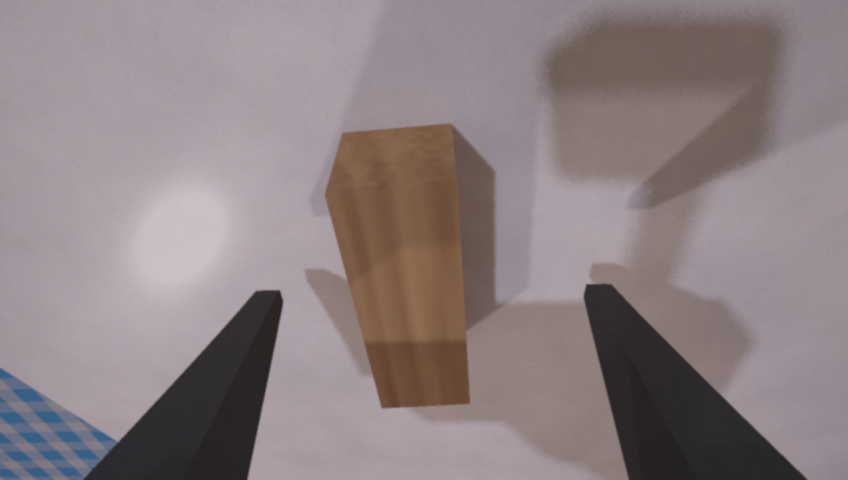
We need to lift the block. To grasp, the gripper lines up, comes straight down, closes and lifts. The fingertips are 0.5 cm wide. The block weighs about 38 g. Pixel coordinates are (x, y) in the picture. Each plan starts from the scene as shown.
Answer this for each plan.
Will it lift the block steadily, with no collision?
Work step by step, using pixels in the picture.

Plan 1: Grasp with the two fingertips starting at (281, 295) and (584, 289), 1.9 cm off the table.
Way in: clear.
The fingers overlap it by 0.9 cm from their tips.
Width at the pads: 2.7 cm
Once gripped, the pads press on it head-on.
Weight: about 38 g
Center of mass: (412, 281), 0.1 cm horizontally from the middle of where it's gripped
The pads can hold that.
Answer: Yes.

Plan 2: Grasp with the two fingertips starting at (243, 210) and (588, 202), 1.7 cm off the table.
Way in: clear.
The fingers overlap it by 1.1 cm from their tips.
Width at the pads: 2.7 cm
Once gripped, the pads press on it head-on.
Weight: about 38 g
Center of mass: (412, 281), 2.8 cm horizontally from the middle of where it's gripped
The pads can hold that.
Answer: Yes.

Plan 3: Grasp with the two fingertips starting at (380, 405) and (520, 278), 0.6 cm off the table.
Way in: clear.
The fingers overlap it by 2.3 cm from their tips.
They only catch its edge, so the first finger pushes it aside.
Answer: No.

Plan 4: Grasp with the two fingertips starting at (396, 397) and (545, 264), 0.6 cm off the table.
Way in: clear.
The fingers overlap it by 2.2 cm from their tips.
They meet a corner or a slope.
That's too steep for friction to hold.
Answer: No.

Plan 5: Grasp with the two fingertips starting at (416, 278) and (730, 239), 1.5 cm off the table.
Way in: a finger hits the block at (417, 318).
Answer: No.

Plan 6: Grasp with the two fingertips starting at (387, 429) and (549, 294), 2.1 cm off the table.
Way in: clear.
The fingers overlap it by 0.7 cm from their tips.
They meet a corner or a slope.
That's too steep for friction to hold.
Answer: No.
